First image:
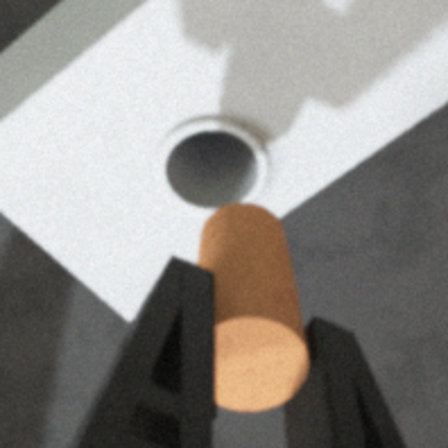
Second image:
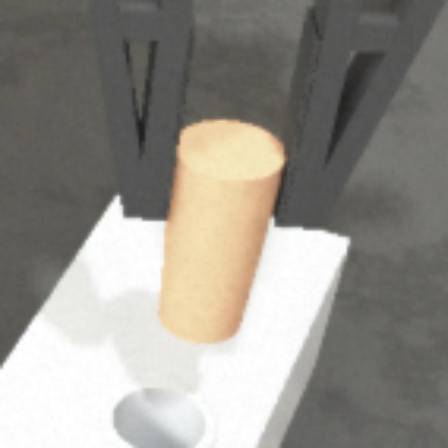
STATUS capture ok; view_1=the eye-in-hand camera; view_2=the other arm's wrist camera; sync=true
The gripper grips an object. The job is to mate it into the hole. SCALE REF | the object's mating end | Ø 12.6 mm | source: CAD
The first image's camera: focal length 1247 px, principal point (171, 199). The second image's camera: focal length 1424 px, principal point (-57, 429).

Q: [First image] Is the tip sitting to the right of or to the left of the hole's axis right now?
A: Right
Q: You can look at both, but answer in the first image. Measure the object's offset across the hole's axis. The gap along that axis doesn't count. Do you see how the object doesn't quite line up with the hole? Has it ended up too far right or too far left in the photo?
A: It's ended up too far right.
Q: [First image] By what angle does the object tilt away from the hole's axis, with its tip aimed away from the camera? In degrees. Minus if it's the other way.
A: 2.4
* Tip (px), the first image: (242, 238)
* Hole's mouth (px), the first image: (212, 170)
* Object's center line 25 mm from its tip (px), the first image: (248, 360)
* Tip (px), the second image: (199, 317)
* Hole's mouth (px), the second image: (159, 421)
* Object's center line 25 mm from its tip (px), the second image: (228, 155)
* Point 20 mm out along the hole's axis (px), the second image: (178, 313)
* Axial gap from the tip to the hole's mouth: 17 mm
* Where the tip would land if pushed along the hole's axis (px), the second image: (181, 410)
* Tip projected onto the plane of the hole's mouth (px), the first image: (240, 166)
